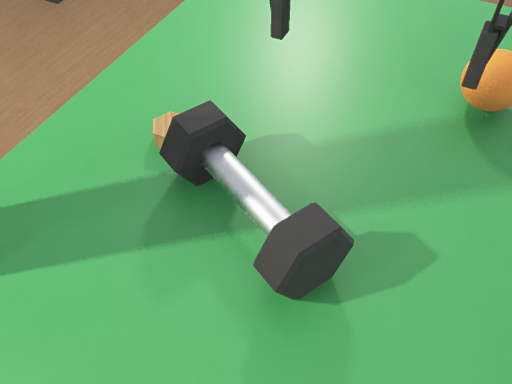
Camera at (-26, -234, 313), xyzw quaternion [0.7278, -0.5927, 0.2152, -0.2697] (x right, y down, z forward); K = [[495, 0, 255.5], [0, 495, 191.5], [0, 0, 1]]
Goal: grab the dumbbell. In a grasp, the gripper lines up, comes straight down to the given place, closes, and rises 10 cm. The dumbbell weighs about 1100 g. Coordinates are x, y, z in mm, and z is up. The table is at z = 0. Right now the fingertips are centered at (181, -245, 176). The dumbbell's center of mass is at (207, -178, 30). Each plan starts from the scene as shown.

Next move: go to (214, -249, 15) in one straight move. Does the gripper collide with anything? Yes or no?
No

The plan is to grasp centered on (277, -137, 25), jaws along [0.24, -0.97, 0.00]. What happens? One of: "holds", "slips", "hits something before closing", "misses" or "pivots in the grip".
slips

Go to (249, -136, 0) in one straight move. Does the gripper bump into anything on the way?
Yes

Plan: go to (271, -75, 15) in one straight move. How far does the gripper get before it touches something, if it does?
About 207 mm

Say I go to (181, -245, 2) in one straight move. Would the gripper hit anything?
Yes
